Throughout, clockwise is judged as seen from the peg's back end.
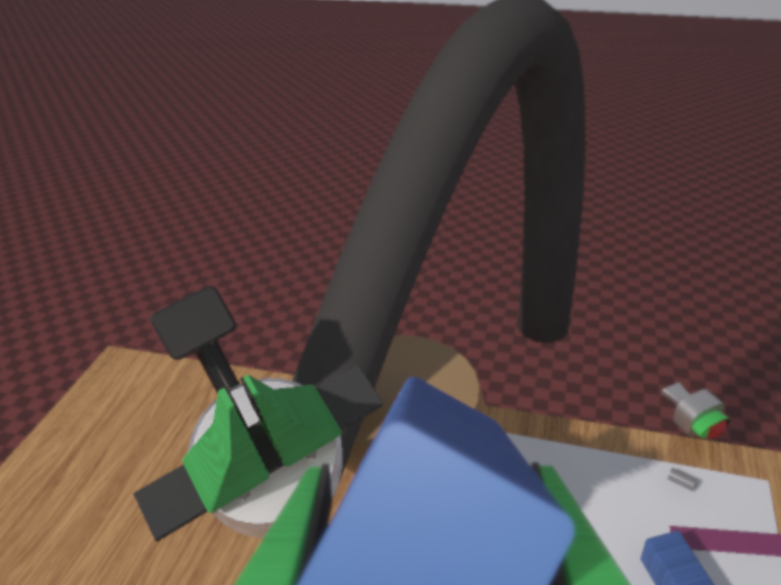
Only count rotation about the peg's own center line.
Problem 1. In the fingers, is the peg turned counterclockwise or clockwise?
clockwise
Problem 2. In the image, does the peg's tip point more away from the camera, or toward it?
away
